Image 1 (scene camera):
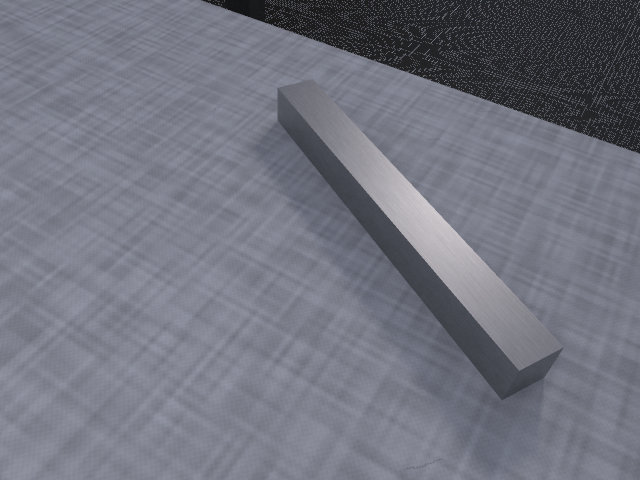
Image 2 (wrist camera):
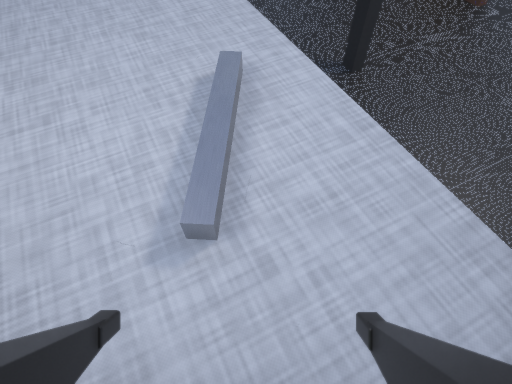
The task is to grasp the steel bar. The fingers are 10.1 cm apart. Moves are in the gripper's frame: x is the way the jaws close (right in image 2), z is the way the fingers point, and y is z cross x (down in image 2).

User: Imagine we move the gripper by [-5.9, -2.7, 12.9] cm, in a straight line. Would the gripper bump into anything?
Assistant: Yes.
